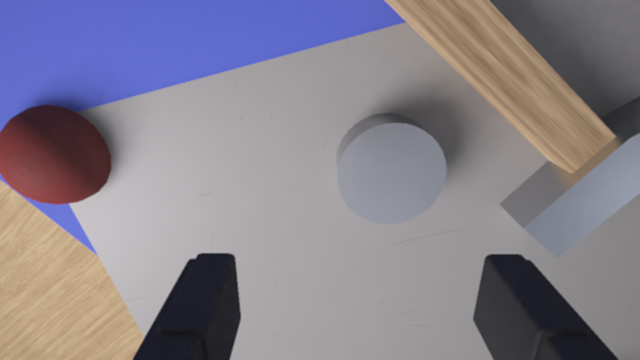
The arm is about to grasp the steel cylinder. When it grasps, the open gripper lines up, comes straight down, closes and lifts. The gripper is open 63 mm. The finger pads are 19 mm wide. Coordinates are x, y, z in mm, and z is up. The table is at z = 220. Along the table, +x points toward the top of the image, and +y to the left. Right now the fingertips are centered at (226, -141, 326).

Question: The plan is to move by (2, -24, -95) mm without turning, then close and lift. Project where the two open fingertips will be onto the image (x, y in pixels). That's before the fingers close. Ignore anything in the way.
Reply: (326, 160) and (454, 160)

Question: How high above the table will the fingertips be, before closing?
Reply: 11 mm

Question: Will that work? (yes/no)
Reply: yes
